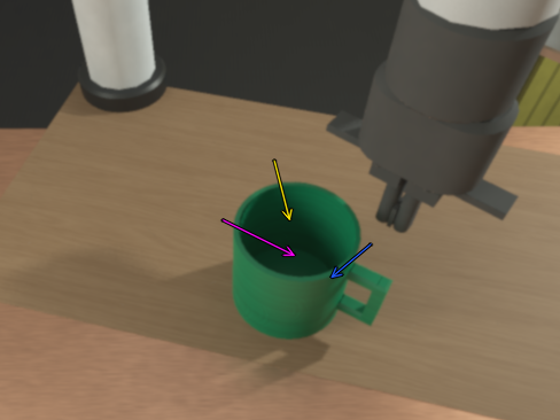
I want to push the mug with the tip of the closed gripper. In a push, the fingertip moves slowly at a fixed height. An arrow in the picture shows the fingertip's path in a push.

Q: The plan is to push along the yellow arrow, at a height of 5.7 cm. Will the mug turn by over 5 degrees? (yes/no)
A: no
